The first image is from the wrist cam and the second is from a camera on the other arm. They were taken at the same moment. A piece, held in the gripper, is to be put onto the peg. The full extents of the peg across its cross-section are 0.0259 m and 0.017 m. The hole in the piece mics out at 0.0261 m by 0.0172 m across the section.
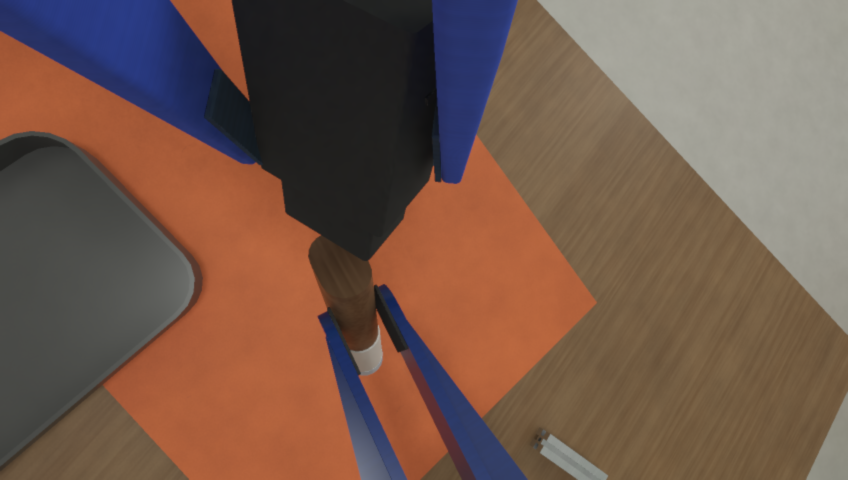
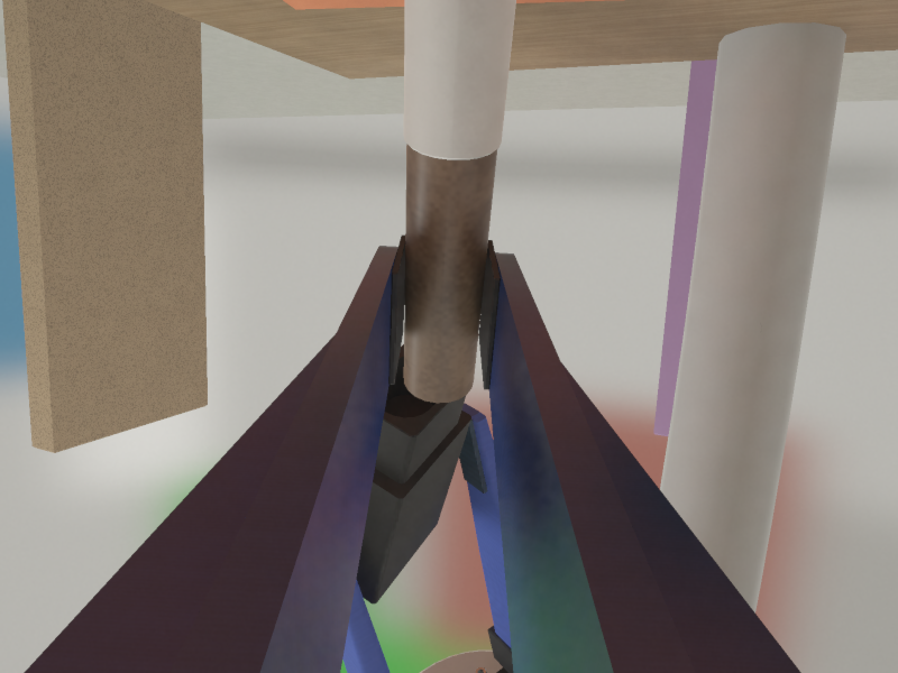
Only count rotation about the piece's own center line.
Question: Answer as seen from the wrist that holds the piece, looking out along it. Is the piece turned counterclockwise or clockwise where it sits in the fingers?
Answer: clockwise
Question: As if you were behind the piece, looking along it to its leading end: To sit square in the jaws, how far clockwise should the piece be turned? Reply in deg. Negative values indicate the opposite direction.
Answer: -23
